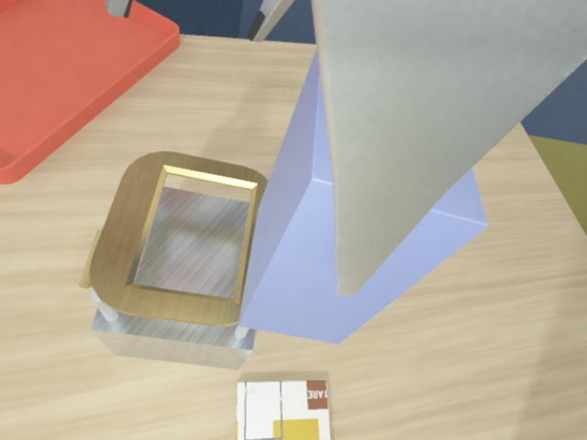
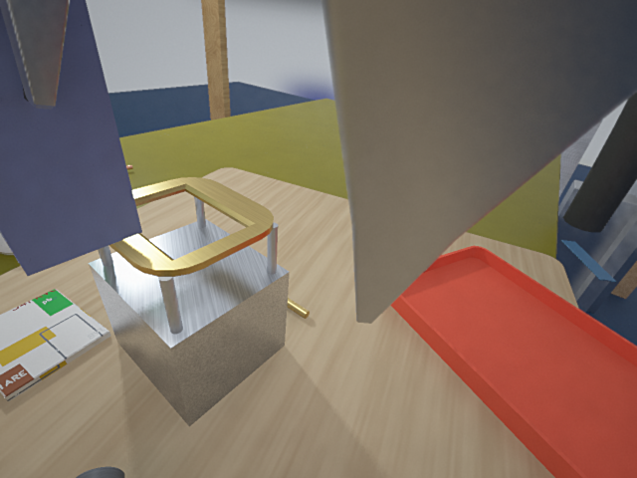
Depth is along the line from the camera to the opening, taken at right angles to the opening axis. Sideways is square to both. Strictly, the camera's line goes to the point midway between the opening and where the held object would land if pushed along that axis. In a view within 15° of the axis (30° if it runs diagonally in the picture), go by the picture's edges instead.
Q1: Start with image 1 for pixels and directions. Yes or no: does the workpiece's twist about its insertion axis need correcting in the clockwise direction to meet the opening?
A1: No
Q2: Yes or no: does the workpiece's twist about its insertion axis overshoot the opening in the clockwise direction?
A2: Yes
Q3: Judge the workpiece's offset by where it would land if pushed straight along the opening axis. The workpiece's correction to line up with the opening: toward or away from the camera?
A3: Away
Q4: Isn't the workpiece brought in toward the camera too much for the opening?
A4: Yes
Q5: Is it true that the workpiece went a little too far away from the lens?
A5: No
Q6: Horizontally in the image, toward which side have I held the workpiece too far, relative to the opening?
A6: The right.
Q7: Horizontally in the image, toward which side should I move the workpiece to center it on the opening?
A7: The left.
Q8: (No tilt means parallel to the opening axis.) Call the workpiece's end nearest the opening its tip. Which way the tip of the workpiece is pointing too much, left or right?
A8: It points too much to the left.
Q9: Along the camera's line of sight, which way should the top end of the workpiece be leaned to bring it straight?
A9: Toward the camera
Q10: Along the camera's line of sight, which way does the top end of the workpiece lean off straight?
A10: Away from the camera
